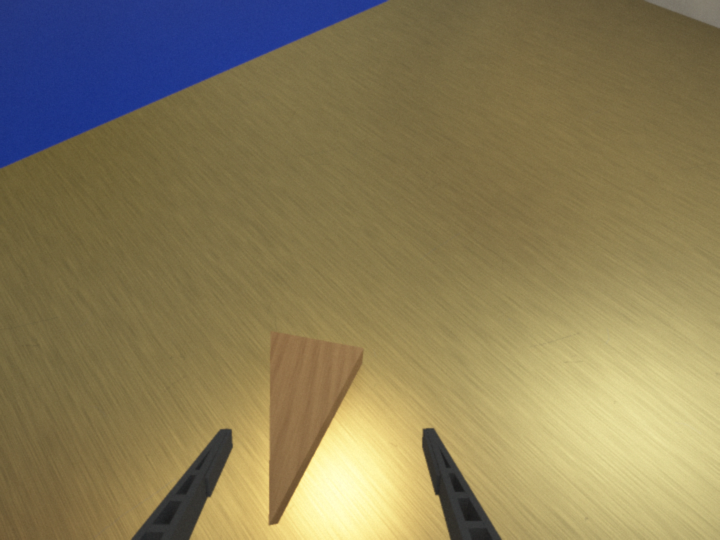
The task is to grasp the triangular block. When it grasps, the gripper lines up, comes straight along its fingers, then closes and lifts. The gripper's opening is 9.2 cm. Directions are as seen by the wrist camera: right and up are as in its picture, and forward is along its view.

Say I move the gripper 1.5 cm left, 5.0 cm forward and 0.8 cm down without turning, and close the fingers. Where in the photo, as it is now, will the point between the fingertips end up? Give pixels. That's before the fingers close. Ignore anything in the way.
(310, 415)

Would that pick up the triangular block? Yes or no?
Yes
